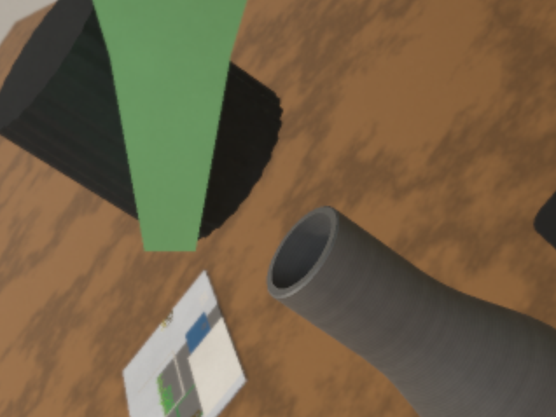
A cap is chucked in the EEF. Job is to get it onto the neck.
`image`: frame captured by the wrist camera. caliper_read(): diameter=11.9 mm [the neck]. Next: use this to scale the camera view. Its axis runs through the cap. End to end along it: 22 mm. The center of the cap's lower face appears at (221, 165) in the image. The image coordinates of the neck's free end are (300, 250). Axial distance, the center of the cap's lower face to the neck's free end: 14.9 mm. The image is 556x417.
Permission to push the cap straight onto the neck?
No. Swing the cap's back end 5 degrees away from the viewer, pivoting on its leading end. Move the cap 2.5 mm toward the bottom of the picture and 5.4 mm away from the viewer. Then guide it straight on.
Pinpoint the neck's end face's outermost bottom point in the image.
(269, 294)
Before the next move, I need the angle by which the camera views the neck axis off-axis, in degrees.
65 degrees
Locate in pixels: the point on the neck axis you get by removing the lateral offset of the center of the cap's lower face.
(194, 176)
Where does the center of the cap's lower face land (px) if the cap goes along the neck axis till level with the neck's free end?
(332, 243)
